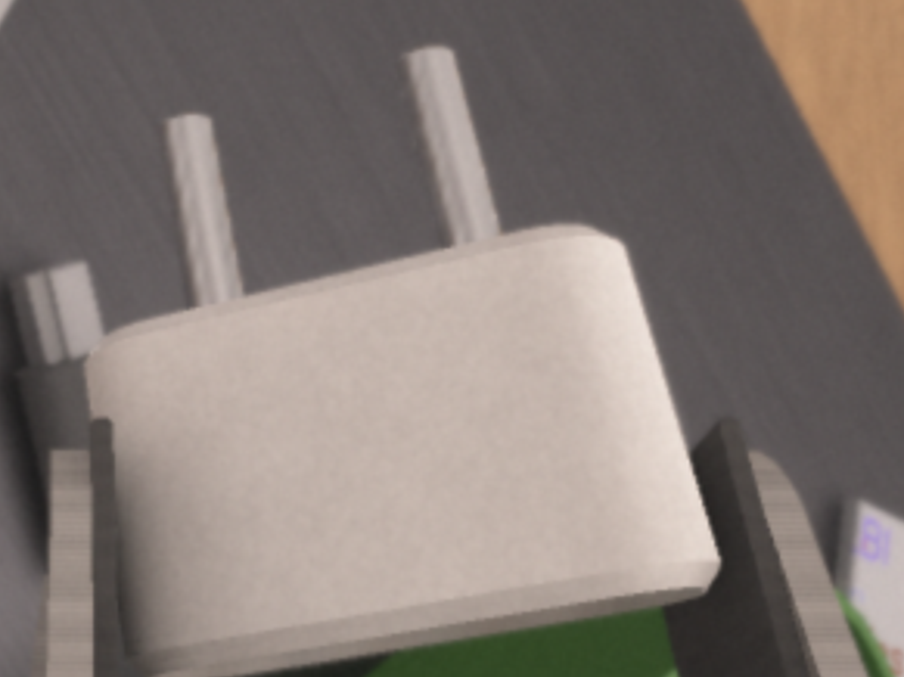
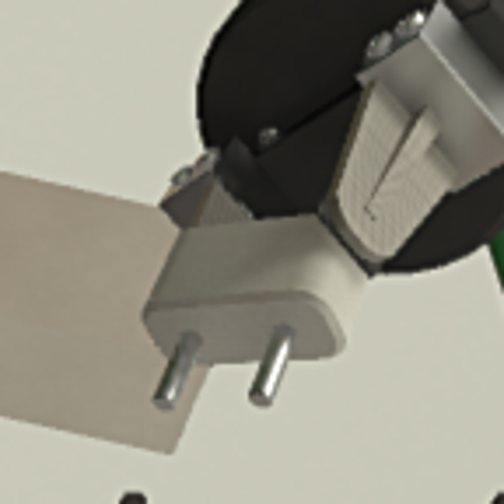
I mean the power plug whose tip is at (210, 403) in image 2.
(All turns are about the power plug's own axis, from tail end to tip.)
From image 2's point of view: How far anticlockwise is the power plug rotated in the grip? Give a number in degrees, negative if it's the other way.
-22
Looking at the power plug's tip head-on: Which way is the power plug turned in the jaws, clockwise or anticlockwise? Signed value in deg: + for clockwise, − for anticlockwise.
22
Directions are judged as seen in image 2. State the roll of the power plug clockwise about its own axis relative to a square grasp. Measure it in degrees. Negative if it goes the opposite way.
22
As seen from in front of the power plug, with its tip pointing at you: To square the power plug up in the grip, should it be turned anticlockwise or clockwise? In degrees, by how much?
22° anticlockwise
